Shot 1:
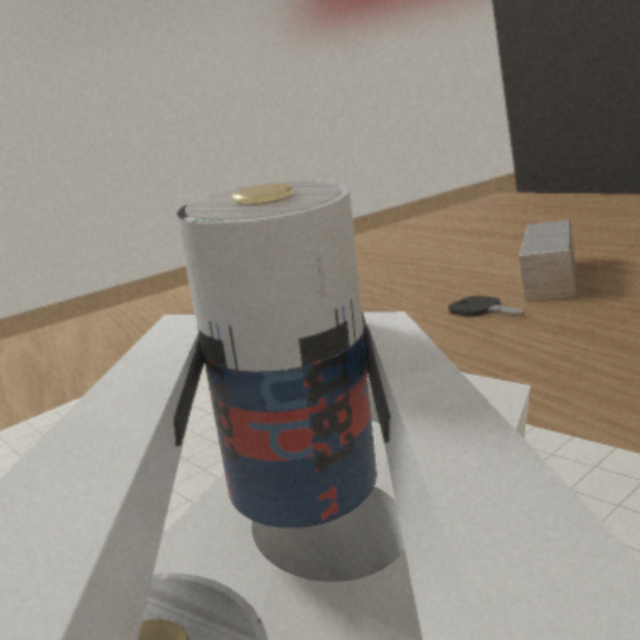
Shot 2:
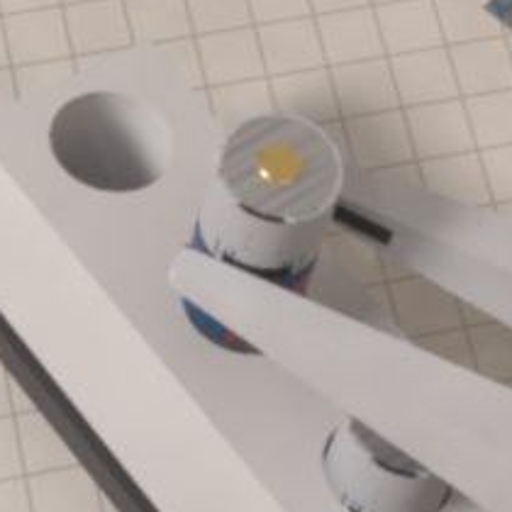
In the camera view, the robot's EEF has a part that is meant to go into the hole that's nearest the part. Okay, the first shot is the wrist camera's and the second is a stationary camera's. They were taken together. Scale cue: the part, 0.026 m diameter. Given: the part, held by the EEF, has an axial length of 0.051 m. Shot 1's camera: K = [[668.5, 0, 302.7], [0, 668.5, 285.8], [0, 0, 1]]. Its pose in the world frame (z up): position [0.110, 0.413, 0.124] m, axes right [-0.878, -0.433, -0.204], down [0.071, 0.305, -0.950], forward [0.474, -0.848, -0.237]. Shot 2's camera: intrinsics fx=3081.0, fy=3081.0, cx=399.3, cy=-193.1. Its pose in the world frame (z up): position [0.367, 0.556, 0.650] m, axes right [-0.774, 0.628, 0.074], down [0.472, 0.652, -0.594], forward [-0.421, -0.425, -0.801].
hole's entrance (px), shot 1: [329, 523]
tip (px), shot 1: [302, 479]
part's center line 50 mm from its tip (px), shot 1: [263, 198]
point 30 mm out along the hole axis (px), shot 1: [330, 371]
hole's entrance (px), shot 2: [245, 299]
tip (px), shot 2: [241, 290]
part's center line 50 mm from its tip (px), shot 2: [279, 165]
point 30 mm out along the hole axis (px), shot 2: [275, 217]
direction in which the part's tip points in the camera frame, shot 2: [-0.19, 0.62, 0.76]
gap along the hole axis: 8.7 mm
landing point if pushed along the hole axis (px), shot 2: [232, 313]
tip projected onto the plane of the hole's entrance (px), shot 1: [303, 520]
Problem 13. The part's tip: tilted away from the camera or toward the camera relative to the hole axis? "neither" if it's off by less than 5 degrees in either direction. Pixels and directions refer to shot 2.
away
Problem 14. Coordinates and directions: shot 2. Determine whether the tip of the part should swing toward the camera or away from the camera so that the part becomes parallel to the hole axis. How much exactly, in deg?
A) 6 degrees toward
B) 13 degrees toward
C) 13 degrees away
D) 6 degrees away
A
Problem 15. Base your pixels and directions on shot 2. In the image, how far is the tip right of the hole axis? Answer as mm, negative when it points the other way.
-1.5
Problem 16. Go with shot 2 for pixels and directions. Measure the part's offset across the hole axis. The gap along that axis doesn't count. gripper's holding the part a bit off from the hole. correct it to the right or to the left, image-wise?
to the right
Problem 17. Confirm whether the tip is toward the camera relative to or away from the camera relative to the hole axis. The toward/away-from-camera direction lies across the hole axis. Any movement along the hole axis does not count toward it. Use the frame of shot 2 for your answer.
toward
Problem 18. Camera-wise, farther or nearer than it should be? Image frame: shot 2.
Nearer
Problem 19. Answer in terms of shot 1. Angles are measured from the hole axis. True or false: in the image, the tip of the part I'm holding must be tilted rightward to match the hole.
False
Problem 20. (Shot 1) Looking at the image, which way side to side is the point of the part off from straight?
Right
